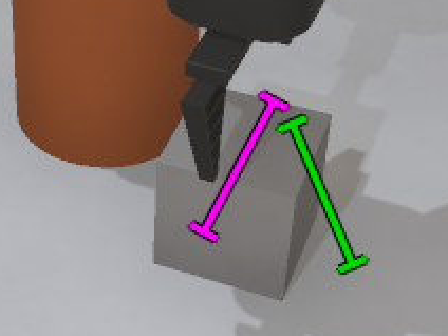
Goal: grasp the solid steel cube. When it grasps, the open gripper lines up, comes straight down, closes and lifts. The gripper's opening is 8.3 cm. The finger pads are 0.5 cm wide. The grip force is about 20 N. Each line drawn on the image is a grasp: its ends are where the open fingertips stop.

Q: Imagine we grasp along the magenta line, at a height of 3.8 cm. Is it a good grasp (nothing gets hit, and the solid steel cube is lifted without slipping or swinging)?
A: Yes.
